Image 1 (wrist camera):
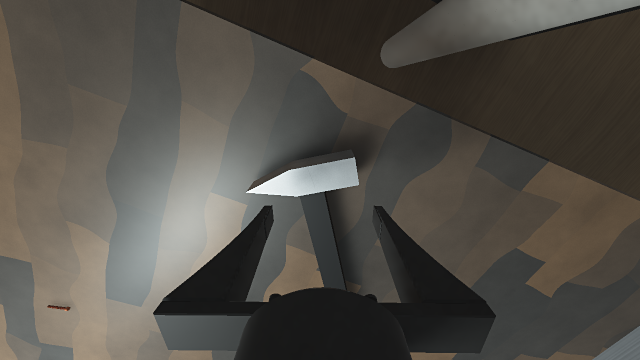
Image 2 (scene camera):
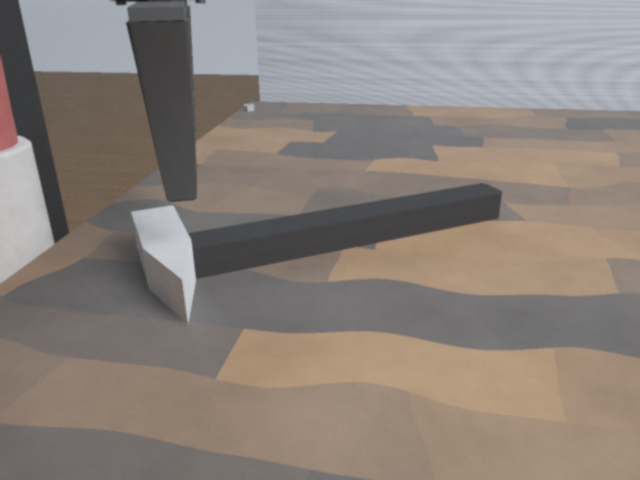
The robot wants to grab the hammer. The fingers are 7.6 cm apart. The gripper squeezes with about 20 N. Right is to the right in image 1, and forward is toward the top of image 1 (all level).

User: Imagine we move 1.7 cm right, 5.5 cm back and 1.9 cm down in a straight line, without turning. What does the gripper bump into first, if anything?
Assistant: Nothing
